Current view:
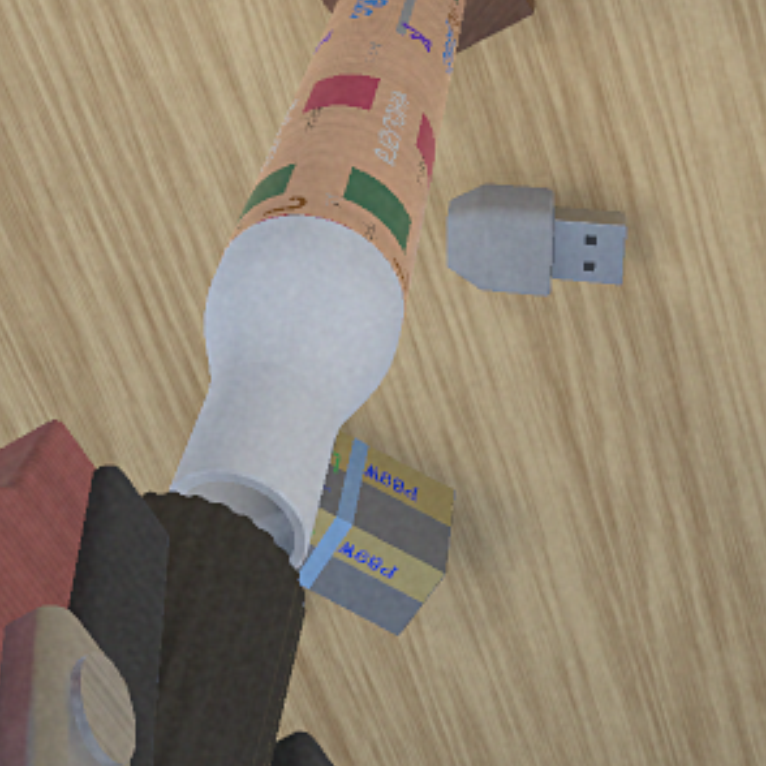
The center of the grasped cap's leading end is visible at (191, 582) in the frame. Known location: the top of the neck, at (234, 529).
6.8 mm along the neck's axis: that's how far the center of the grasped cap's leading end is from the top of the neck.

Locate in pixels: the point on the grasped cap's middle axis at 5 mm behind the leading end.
(169, 647)
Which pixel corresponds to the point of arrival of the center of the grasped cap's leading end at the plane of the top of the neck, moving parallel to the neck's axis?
(218, 505)
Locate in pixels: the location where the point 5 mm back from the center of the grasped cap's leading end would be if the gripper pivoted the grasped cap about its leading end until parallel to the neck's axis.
(169, 647)
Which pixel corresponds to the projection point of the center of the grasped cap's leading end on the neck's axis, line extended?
(209, 608)
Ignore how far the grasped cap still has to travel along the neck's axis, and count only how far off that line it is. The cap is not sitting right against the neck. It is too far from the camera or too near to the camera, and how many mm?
Too near to the camera, by 1.8 mm.
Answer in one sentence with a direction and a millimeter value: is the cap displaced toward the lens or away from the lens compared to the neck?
It is displaced 1.8 mm toward the lens.
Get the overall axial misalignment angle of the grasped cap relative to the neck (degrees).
0.0°
